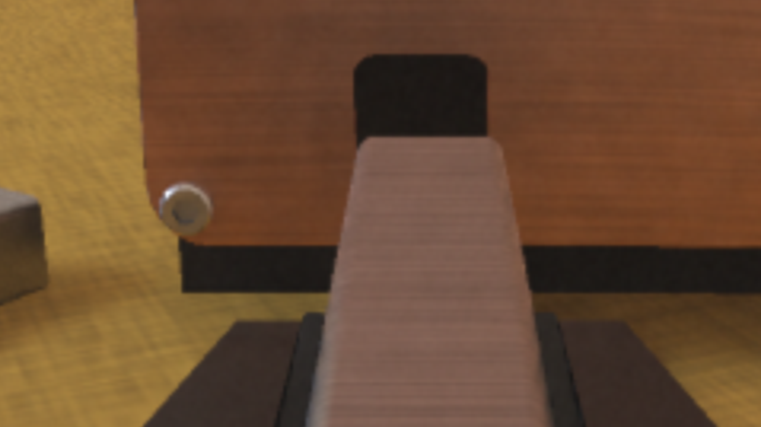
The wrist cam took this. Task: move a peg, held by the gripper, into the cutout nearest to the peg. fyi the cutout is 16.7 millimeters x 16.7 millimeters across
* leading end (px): (429, 206)
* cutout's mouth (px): (421, 120)
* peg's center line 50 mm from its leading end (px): (429, 414)
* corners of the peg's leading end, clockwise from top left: (356, 137), (503, 137), (500, 273), (359, 273)
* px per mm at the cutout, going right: 8.1
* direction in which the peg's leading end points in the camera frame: [0.00, -0.43, 0.90]
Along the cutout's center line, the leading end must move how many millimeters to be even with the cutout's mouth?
Unclear when looking along the axis: about 12 to 30 mm. A side view would settle it.
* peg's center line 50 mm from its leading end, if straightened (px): (429, 414)
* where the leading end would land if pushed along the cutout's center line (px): (429, 145)
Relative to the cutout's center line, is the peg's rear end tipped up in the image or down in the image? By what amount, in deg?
0°
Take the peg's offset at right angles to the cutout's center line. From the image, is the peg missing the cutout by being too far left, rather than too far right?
No
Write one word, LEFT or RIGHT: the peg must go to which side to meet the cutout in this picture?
LEFT
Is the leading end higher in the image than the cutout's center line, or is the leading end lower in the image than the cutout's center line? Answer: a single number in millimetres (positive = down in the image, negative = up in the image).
3.2
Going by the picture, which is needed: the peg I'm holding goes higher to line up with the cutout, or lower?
higher
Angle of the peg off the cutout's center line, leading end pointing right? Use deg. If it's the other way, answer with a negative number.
0
